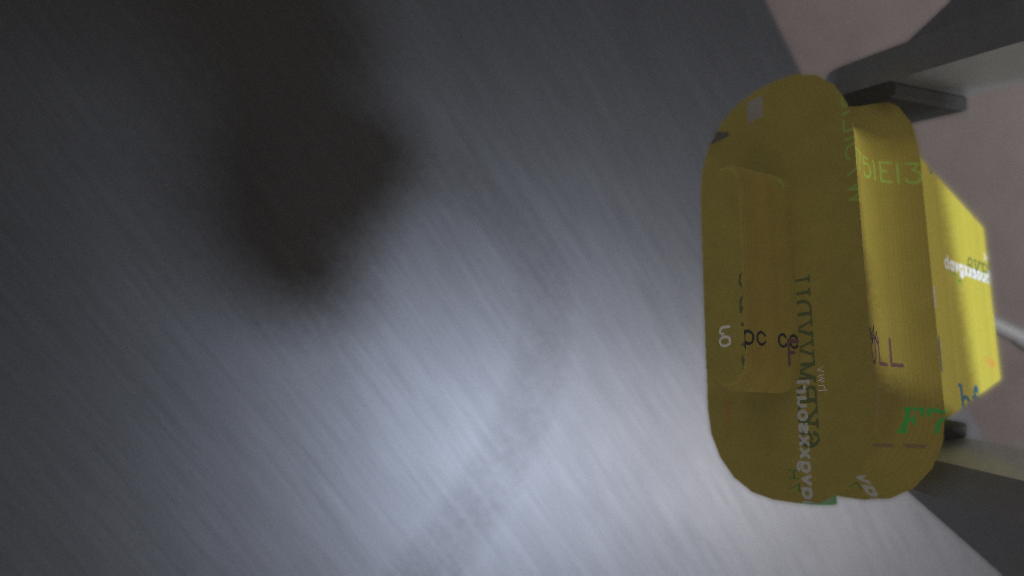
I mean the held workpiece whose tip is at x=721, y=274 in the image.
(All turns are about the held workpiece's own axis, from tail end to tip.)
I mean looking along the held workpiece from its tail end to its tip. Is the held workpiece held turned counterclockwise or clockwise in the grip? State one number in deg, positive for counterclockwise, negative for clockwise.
-9
